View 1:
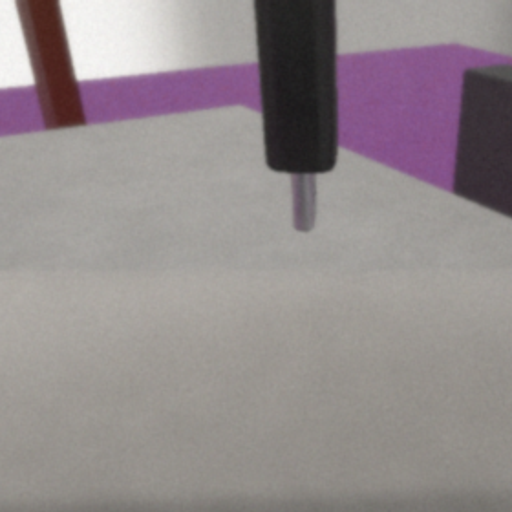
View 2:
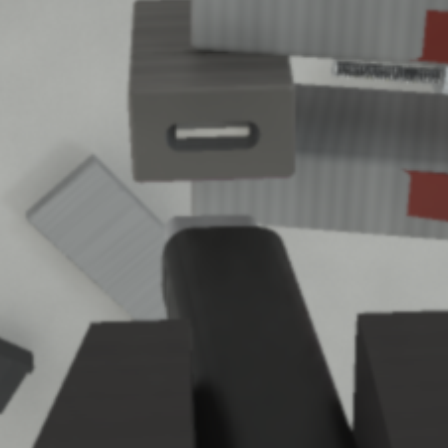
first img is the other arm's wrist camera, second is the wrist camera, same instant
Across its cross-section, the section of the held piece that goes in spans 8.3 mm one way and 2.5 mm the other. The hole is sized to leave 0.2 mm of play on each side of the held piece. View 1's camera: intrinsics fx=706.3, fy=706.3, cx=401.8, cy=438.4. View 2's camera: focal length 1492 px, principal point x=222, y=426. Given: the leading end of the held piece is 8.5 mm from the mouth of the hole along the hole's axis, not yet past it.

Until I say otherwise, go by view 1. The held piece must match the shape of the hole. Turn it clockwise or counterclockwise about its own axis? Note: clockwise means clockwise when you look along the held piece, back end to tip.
Counterclockwise
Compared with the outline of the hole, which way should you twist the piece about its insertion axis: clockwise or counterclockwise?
Twist it counterclockwise.
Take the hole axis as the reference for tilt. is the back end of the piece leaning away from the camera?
no
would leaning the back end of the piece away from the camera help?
yes
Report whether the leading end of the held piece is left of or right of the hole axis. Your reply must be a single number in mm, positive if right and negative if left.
-4.7
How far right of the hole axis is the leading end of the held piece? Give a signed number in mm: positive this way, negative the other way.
-4.7
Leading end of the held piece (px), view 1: x=305, y=220
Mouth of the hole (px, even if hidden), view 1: x=345, y=288
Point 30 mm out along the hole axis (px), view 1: x=340, y=15
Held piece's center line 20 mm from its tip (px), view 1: x=297, y=32
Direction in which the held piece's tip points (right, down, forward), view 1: [-0.04, 0.79, 0.61]
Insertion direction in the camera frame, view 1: [-0.03, 0.86, 0.52]
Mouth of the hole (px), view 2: x=212, y=136
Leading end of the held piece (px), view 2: x=211, y=226
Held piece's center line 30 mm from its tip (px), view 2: x=266, y=422
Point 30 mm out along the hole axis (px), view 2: x=221, y=308
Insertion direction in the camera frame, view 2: [-0.03, -0.58, 0.81]
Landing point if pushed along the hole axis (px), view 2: x=209, y=183
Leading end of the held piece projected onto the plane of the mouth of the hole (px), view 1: x=308, y=287
